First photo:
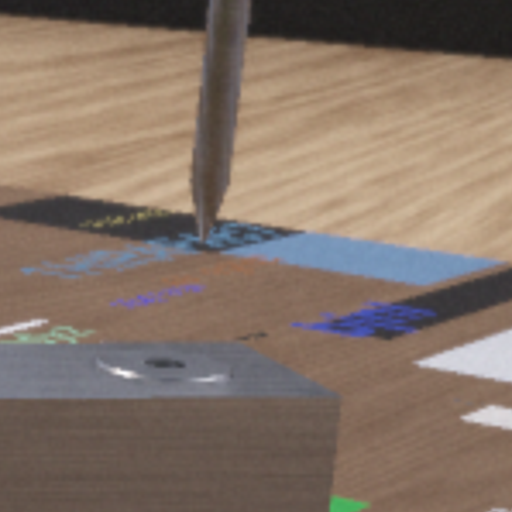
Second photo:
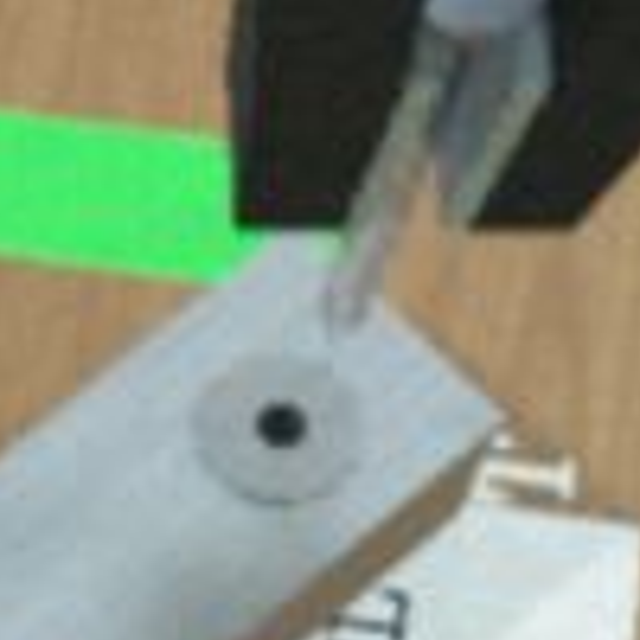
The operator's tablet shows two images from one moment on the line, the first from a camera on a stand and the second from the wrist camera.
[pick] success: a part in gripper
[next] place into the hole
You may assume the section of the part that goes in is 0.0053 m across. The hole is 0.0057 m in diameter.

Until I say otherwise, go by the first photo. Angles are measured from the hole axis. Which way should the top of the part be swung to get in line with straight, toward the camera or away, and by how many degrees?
Away from the camera, 2.8°
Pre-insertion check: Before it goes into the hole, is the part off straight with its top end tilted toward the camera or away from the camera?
Its top end is tilted 2.8° toward the camera.
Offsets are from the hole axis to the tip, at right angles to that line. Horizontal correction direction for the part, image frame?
left
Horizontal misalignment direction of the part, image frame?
right
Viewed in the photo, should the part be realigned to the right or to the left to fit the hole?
Left
